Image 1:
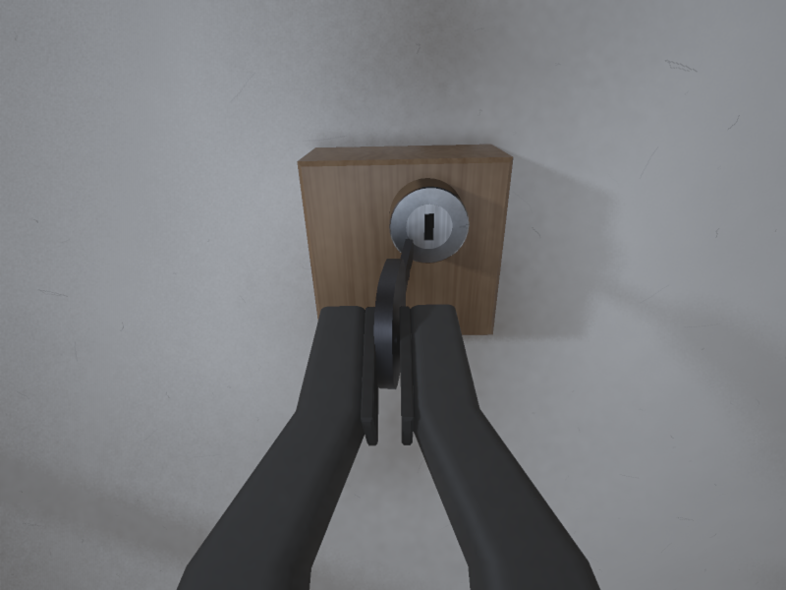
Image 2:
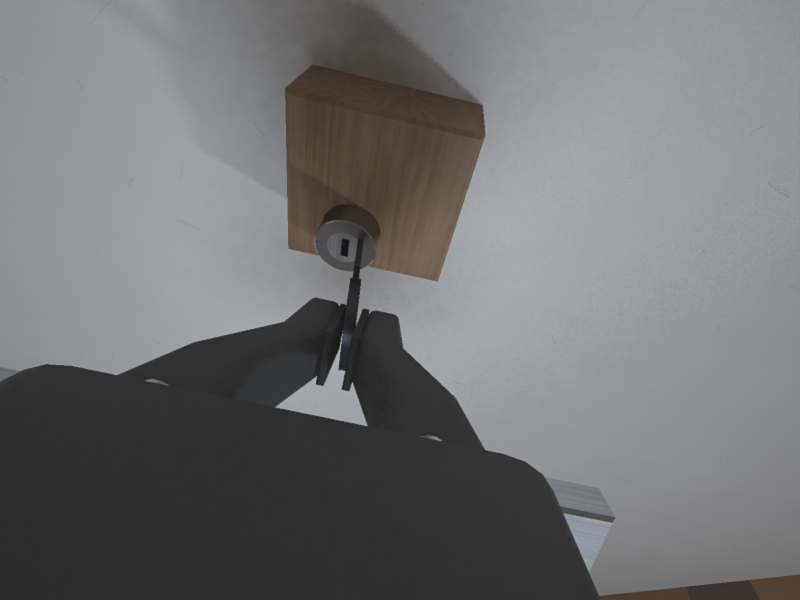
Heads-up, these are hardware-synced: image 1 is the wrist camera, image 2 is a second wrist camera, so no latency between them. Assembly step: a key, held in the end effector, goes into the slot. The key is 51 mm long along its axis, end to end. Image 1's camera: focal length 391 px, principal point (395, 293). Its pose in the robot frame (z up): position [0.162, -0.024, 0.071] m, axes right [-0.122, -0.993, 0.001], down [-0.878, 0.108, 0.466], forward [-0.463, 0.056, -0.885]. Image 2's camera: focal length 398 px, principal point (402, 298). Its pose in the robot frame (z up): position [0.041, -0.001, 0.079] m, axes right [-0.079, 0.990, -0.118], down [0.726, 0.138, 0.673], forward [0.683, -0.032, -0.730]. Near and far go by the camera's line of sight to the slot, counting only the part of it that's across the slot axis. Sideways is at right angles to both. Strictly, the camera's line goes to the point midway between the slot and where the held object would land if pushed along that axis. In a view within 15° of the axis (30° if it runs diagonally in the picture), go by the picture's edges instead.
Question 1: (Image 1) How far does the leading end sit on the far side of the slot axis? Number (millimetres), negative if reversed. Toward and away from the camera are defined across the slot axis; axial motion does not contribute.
4.5
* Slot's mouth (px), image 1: (429, 227)
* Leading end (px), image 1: (410, 247)
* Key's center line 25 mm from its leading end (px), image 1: (400, 287)
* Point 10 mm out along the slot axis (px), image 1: (432, 239)
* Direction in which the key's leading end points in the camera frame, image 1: [0.12, -0.48, 0.87]
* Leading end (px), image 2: (360, 240)
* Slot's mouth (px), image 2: (344, 247)
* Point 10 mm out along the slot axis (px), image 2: (338, 264)
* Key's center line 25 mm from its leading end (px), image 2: (354, 288)
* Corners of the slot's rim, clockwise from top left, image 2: (341, 238), (349, 239), (347, 256), (340, 255)
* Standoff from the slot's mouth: 1.2 mm
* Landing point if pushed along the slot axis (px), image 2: (361, 238)
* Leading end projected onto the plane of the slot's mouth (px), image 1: (409, 245)

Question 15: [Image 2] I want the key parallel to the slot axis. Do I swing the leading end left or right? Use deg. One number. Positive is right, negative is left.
7

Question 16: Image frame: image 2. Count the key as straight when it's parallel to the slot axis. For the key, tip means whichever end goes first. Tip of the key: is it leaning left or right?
Left.
